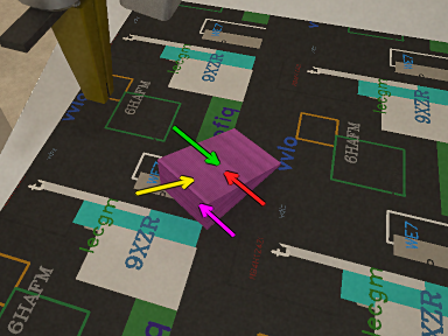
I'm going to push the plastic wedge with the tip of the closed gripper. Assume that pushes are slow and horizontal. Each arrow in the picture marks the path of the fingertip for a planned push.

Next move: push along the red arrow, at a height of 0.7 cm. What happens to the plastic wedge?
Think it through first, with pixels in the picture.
The push goes from [263, 203] to [226, 173].
In the picture, it goes mostly left.
The center of mass is at [211, 175]. Projected to the push's height, it's at [211, 180].
The push's line passes above the center of mass.
Pushing left, above the center of mass, turns it counterclockwise.
Answer: It slides, and turns counterclockwise by about 30° (seen from above).
